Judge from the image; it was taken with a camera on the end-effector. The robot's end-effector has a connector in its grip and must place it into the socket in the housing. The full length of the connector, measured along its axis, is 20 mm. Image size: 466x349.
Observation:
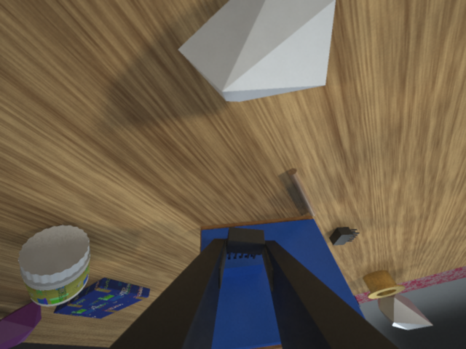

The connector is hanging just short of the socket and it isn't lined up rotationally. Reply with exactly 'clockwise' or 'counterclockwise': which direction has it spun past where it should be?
clockwise
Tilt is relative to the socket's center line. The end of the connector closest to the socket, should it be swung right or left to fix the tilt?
It should be swung right.
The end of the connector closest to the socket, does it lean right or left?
It leans left.
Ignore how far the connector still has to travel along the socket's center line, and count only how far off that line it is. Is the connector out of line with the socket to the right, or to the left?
right
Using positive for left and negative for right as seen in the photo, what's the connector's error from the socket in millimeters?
-1.0 mm
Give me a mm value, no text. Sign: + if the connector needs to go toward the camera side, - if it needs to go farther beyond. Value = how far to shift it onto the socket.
-4.1
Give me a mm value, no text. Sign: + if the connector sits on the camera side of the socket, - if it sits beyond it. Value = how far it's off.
4.1
